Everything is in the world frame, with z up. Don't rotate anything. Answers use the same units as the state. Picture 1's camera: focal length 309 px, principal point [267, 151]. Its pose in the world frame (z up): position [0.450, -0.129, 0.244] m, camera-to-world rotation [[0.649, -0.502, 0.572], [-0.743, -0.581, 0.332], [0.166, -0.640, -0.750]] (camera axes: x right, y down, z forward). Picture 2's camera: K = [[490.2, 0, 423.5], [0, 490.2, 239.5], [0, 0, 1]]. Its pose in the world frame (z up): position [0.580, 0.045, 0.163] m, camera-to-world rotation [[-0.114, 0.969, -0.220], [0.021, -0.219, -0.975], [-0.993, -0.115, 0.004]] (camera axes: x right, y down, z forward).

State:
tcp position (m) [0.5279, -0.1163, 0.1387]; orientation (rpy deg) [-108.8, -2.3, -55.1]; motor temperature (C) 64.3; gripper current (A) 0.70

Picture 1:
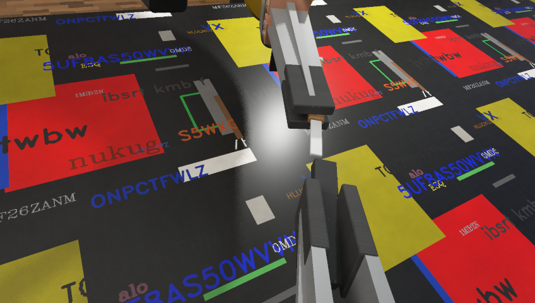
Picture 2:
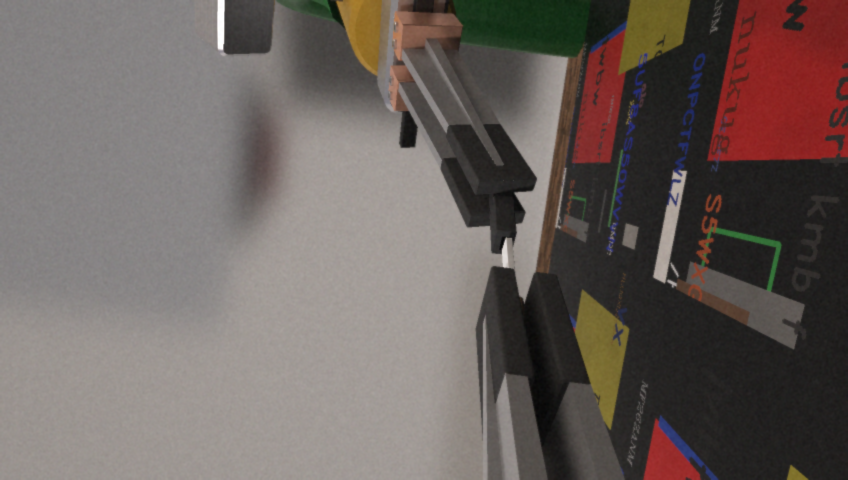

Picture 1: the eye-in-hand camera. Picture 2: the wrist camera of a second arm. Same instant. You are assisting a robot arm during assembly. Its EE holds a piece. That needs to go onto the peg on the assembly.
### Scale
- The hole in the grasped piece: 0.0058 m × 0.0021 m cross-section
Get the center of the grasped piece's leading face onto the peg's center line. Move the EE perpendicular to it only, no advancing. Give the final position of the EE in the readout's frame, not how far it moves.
[0.5258, -0.1134, 0.1387]
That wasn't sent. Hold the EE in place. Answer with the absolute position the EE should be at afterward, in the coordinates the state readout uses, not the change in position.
[0.5279, -0.1163, 0.1387]
